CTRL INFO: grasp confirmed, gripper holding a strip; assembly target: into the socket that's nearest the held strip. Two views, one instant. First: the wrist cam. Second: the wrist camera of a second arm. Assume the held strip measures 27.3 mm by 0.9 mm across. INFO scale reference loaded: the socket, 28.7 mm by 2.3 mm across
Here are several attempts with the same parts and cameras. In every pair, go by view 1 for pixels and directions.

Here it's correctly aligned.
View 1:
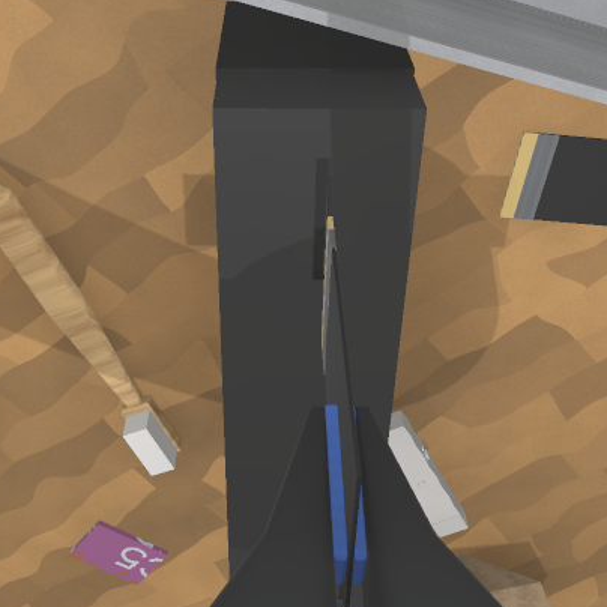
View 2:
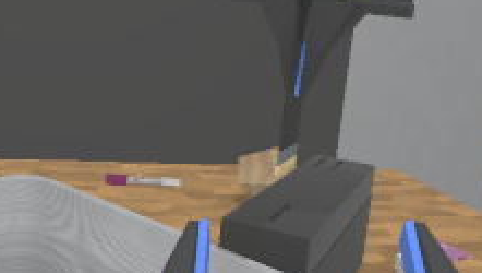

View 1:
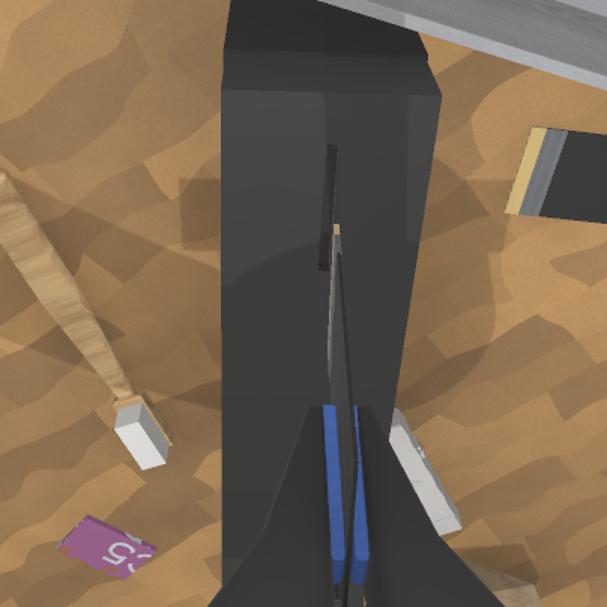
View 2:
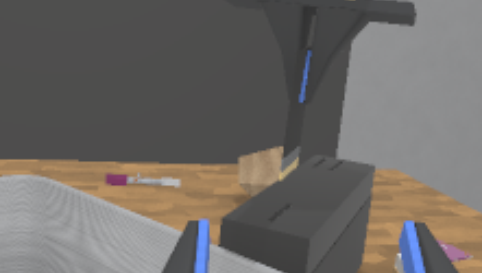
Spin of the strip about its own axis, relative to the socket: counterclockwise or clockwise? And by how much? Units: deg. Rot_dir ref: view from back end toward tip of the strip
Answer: counterclockwise, 1 deg
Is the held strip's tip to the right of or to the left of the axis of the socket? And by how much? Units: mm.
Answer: left, 0.8 mm
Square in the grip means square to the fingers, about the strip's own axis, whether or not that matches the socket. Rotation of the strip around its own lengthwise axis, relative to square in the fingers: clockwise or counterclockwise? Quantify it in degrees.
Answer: 0 deg
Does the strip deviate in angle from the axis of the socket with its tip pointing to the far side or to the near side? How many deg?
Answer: far side, 3 deg
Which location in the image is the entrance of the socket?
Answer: (328, 211)

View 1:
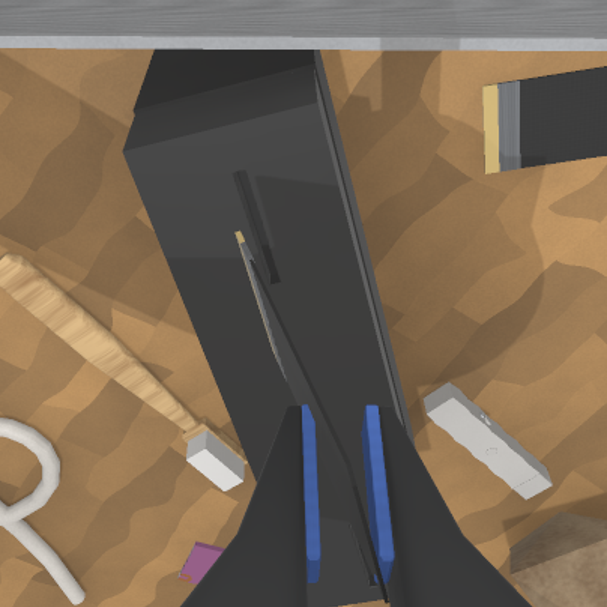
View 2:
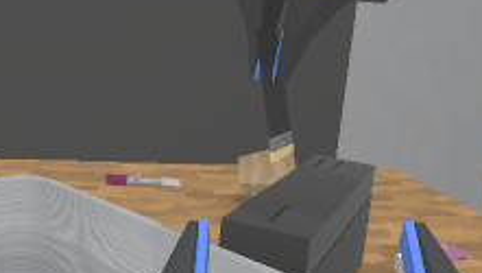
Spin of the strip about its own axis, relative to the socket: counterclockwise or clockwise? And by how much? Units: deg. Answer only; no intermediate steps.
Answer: clockwise, 1 deg
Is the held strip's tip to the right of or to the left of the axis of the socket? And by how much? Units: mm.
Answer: right, 0.1 mm
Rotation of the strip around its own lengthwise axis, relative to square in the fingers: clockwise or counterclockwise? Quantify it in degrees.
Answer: counterclockwise, 15 deg
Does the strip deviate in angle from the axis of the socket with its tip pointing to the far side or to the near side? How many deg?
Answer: far side, 4 deg
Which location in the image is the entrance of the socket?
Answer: (258, 230)

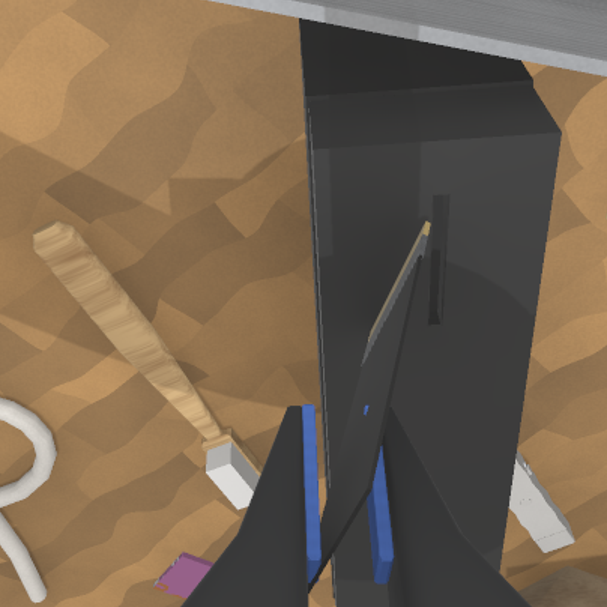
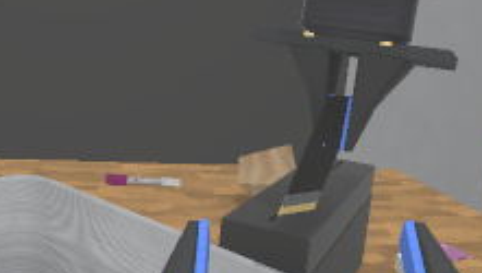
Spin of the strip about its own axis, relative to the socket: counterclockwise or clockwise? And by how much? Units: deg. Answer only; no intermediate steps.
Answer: clockwise, 20 deg
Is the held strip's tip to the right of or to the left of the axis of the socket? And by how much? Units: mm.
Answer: left, 7.3 mm
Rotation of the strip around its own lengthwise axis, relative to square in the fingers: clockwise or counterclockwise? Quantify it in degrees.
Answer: clockwise, 16 deg
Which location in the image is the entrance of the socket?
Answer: (437, 264)
